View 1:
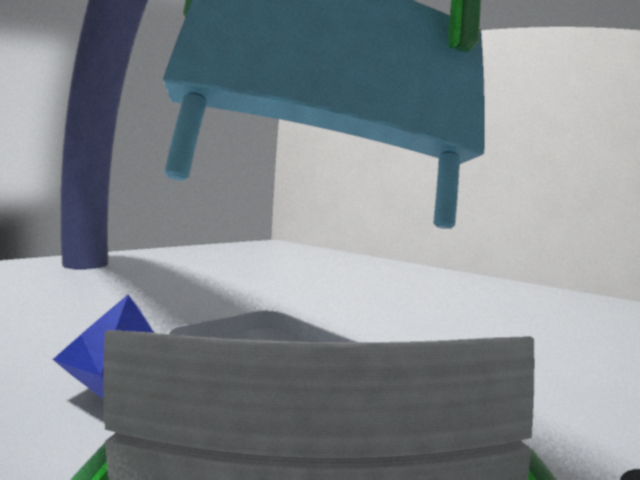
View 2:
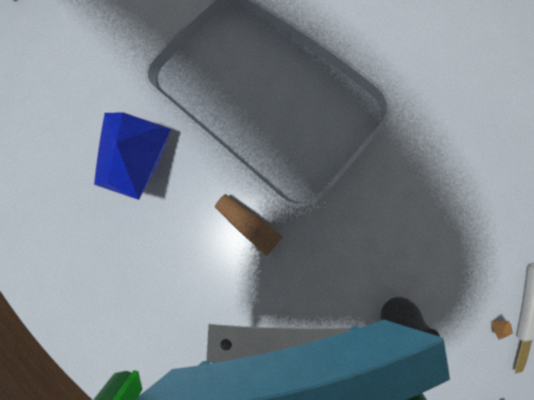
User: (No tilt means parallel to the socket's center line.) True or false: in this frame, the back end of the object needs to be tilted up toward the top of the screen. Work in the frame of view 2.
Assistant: True
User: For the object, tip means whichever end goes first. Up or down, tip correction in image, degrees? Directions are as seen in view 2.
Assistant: Down 10.0°
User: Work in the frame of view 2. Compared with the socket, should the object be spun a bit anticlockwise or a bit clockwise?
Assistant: clockwise
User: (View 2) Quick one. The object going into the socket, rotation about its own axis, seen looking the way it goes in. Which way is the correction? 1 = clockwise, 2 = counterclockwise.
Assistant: 1
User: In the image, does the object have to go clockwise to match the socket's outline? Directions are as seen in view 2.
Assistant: Yes.
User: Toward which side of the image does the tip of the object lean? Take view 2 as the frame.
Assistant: Left
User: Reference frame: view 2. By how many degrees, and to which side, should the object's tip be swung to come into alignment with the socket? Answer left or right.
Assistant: 7.2 degrees, right
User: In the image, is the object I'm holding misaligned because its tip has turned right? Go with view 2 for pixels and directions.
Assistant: No
